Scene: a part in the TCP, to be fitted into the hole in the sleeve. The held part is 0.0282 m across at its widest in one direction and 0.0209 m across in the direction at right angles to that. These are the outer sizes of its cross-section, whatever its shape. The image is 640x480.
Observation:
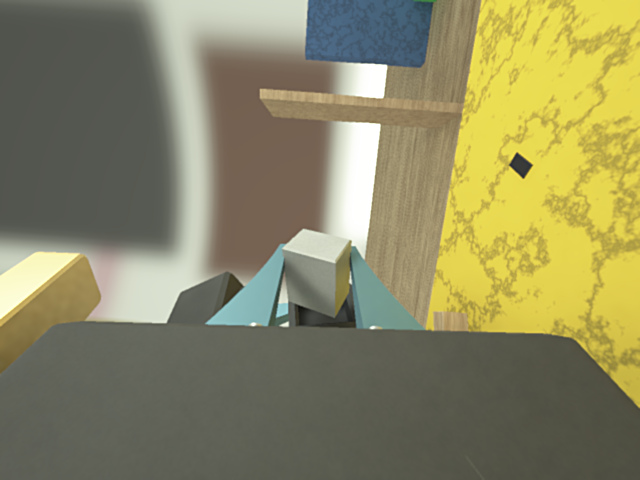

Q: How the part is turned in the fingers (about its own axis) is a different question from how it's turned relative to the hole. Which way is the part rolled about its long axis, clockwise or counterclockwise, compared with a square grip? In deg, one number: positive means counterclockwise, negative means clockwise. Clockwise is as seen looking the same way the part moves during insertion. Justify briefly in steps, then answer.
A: Across its leading end, its midline runs from [298, 290] to [341, 304]
Square in the fingers, that would run from [295, 297] to [342, 297]
So it's rolled about 25° clockwise
=> -25
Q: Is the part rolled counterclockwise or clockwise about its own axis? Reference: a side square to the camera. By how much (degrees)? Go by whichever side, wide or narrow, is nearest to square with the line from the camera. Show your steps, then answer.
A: Across its leading end, its midline runs from [298, 290] to [341, 304]
Square to the camera, that would run from [295, 298] to [342, 296]
So it's rolled about 27° clockwise
=> Clockwise, 27 deg
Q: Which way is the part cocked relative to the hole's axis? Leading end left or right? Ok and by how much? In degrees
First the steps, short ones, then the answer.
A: Leading end at [319, 297]
30 mm back along its center line: [317, 254]
If it were straight, that would be at [320, 254]
The difference has a component of 3.2 px left
At about 1.99 px/mm, that's 3.2 / 1.99 = 1.6 mm
Its tail end leans asin(1.6 / 30) = 3° that way, so its leading end points right
=> Right, 3 deg
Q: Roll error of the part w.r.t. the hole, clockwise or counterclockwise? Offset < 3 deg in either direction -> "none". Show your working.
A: Across its leading end, its midline runs from [298, 290] to [341, 304]
Matched to the hole, that would run from [295, 299] to [342, 294]
So it's rolled about 33° clockwise
=> Clockwise
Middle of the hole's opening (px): [323, 305]
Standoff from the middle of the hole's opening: 7.1 mm
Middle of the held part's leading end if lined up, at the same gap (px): [324, 296]
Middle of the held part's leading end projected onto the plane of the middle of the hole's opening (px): [318, 305]
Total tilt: 3 deg
